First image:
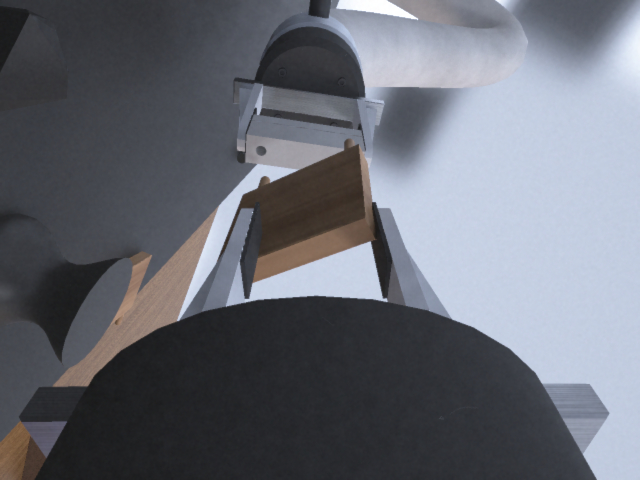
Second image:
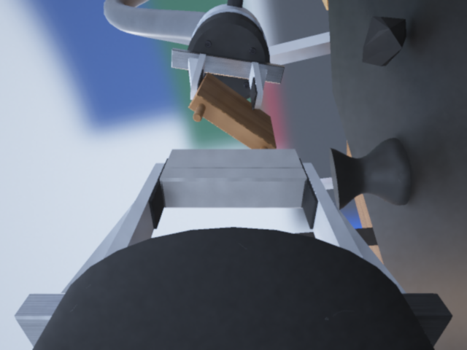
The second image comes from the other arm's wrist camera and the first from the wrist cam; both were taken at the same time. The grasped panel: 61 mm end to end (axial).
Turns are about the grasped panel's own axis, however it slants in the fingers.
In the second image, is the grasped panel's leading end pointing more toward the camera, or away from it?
Toward

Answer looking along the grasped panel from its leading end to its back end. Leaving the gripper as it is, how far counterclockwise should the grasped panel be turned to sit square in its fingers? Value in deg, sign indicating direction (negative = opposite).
27

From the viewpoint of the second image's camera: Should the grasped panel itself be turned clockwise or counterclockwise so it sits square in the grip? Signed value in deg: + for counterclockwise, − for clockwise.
27
